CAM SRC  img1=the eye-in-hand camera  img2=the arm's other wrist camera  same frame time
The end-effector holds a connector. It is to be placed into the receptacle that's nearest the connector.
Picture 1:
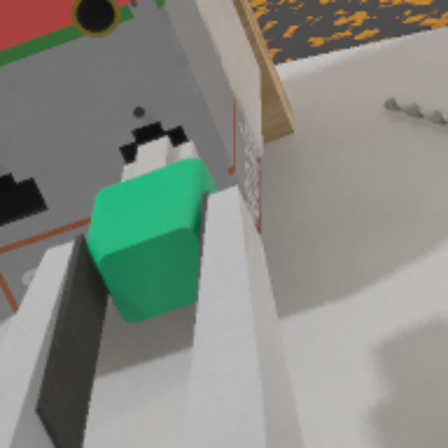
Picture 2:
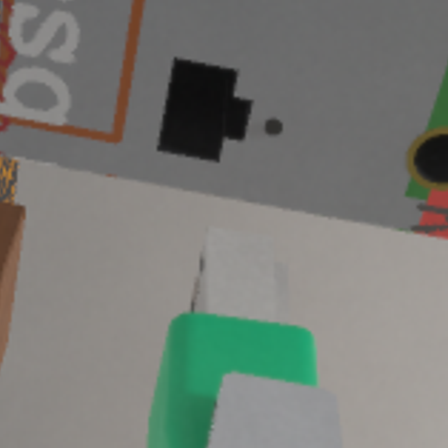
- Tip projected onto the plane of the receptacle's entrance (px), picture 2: (237, 159)
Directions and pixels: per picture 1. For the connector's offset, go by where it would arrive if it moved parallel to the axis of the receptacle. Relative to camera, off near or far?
Near
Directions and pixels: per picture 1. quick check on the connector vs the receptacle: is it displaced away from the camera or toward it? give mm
toward the camera, 7 mm
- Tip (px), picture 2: (229, 272)
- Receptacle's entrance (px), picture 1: (157, 153)
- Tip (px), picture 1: (166, 170)
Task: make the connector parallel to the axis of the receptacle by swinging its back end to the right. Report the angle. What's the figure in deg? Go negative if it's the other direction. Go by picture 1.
-1
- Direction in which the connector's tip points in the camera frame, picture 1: [-0.02, -0.25, 0.97]
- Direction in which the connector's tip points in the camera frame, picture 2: [-0.03, -0.73, 0.68]
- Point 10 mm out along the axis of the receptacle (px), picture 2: (191, 163)
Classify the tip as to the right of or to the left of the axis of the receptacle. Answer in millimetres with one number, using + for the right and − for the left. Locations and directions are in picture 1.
2
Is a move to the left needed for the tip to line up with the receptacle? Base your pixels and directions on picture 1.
Yes
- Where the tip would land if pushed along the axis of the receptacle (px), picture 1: (173, 117)
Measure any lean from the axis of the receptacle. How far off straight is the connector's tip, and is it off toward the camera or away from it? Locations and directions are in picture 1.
4°, away from the camera
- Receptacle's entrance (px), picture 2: (196, 111)
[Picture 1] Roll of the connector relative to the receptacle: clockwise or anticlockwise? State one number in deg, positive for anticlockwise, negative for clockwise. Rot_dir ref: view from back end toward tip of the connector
0
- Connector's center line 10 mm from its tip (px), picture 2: (229, 342)
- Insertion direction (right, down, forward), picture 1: [0.01, -0.31, 0.95]
